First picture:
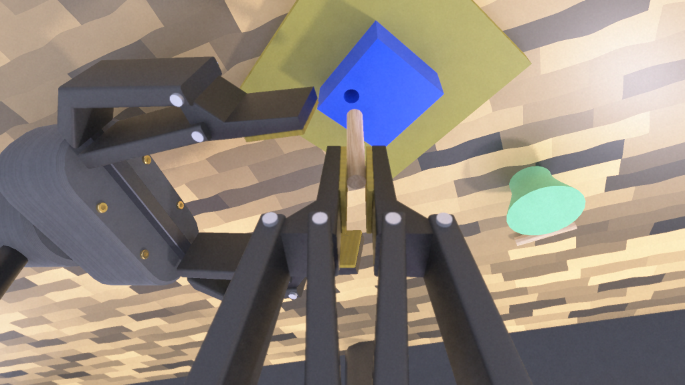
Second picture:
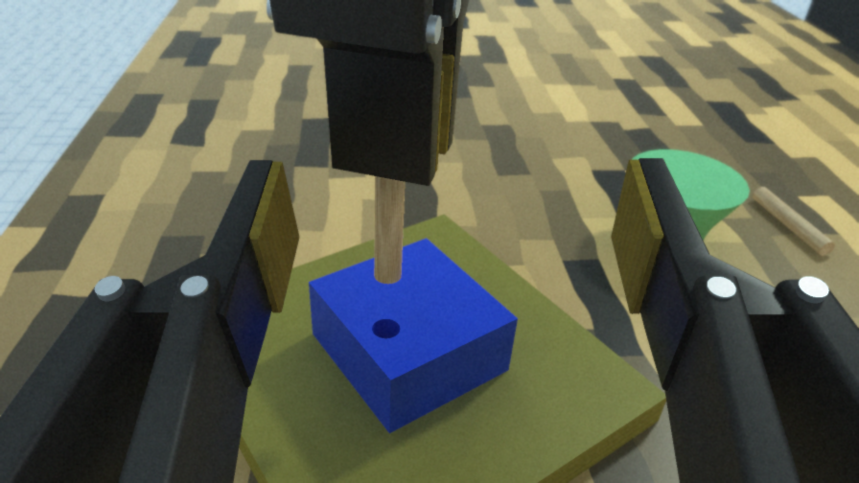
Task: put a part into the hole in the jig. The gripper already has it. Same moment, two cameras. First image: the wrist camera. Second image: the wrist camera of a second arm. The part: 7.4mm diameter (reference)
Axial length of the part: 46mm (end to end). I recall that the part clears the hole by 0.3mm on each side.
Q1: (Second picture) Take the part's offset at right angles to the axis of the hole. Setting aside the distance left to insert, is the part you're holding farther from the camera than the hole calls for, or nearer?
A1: Farther
